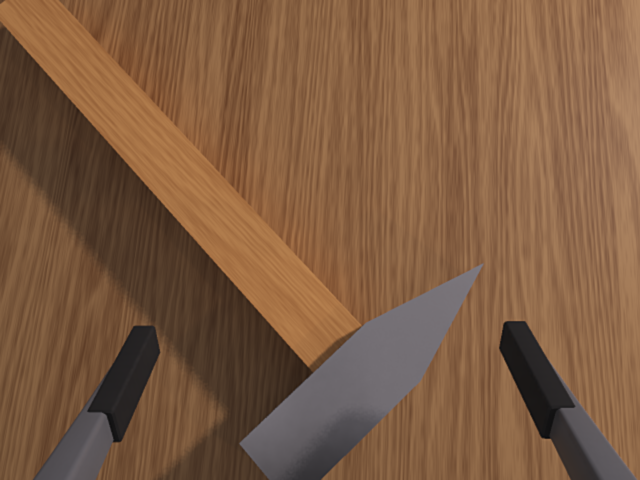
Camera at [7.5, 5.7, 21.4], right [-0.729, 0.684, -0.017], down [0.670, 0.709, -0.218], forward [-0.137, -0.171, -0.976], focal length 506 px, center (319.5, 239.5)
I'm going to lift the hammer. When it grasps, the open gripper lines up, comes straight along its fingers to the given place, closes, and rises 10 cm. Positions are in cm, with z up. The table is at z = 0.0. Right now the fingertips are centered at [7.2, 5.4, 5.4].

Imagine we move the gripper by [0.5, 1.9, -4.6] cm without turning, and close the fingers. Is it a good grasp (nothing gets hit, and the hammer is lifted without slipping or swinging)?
Yes
